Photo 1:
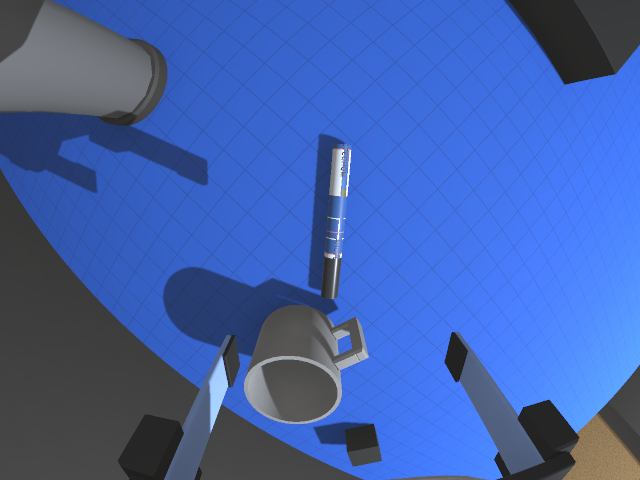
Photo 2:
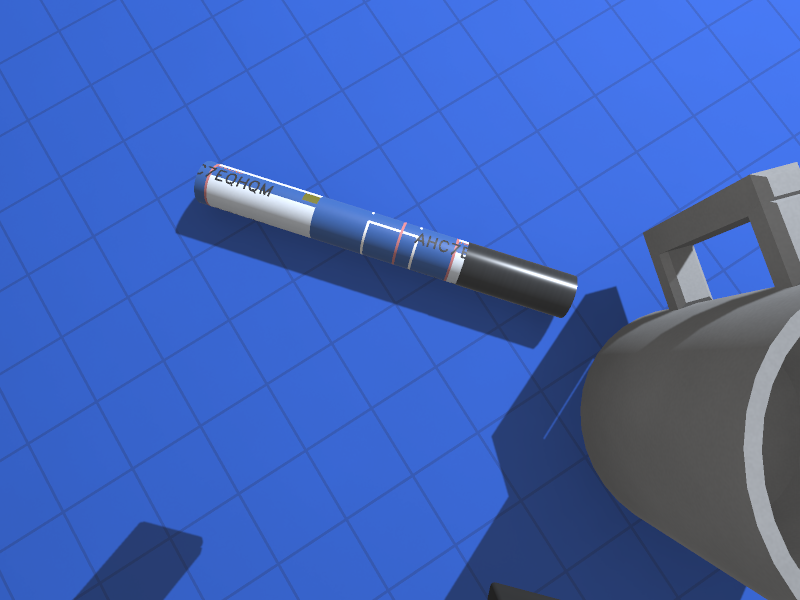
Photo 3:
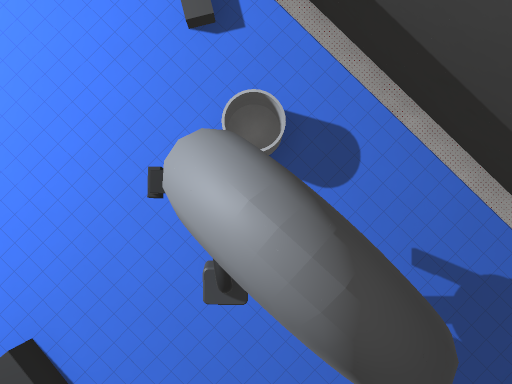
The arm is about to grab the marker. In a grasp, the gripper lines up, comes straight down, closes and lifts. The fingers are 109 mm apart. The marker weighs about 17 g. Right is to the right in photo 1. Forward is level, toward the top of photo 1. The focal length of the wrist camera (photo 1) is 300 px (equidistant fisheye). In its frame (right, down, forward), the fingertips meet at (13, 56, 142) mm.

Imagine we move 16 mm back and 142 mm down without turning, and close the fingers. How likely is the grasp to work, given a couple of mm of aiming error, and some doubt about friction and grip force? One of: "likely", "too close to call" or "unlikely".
likely
